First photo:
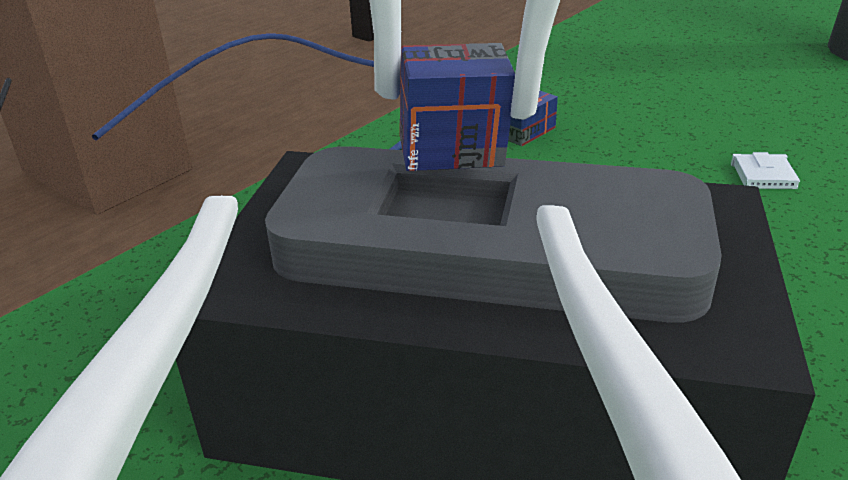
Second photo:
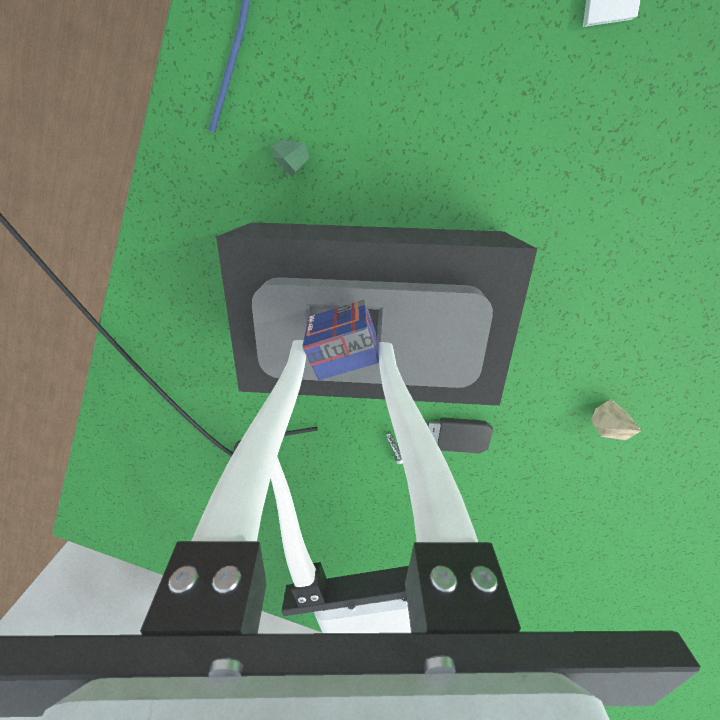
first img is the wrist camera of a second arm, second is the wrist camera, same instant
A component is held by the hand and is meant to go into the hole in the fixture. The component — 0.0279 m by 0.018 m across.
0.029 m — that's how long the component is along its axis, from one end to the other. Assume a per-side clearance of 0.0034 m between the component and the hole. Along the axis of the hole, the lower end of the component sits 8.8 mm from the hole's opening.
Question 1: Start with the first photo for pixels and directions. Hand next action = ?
Swing the component's tail end 4° left and 6° away from the camera, pivoting on its leading end. Roll it 20° clockwise, as seen from its tail end. Shift the component 7.9 mm toward the camera. Then push it straight in.
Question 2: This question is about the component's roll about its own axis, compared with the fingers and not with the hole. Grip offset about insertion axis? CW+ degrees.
-21°
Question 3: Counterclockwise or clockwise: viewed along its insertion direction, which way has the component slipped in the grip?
It has slipped counterclockwise in the grip.
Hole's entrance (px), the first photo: [444, 192]
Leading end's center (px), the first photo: [450, 152]
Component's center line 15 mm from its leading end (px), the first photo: [454, 106]
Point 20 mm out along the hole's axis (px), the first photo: [443, 129]
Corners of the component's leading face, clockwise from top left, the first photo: [401, 138], [490, 134], [502, 166], [408, 171]
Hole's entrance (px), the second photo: [343, 332]
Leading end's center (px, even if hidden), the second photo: [342, 323]
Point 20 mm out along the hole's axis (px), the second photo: [339, 348]
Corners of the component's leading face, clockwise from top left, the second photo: [310, 316], [363, 300], [374, 330], [323, 345]
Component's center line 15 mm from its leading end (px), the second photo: [342, 338]
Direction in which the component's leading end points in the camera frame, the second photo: [-0.03, -0.53, 0.85]
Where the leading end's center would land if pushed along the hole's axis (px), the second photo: [344, 317]
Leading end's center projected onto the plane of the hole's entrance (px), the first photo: [451, 178]
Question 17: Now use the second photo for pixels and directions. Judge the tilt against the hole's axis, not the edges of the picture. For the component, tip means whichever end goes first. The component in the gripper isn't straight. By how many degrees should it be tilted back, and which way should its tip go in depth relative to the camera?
4°, tip away from the camera
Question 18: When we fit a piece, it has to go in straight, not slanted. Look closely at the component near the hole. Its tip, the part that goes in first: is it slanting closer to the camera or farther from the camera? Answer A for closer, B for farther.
A
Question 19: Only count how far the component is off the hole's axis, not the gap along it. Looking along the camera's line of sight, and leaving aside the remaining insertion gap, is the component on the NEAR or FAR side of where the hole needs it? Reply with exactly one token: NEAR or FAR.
NEAR
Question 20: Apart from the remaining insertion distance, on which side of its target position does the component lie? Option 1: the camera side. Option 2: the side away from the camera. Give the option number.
1
